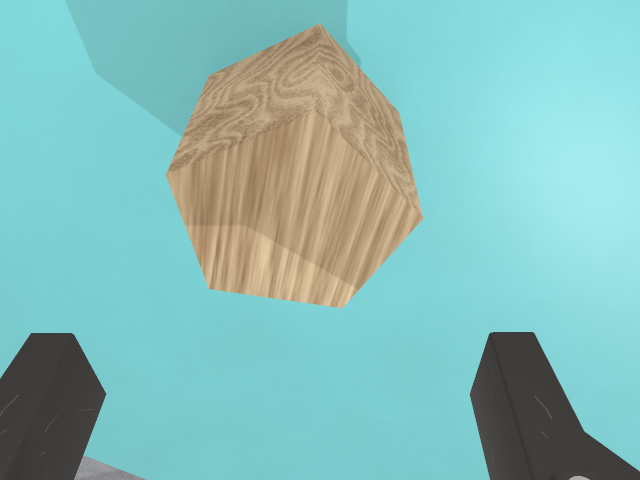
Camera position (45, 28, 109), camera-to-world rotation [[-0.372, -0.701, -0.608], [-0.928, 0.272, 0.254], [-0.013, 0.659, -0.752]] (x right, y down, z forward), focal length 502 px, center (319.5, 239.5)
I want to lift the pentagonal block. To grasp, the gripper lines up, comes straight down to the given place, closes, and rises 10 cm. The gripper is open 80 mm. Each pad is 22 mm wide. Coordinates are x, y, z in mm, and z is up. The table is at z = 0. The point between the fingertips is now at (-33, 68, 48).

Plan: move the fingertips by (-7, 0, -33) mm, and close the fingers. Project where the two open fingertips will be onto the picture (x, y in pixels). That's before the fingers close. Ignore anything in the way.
(153, 274) and (454, 273)

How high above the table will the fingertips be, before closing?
15 mm

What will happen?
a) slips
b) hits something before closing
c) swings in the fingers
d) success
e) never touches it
e
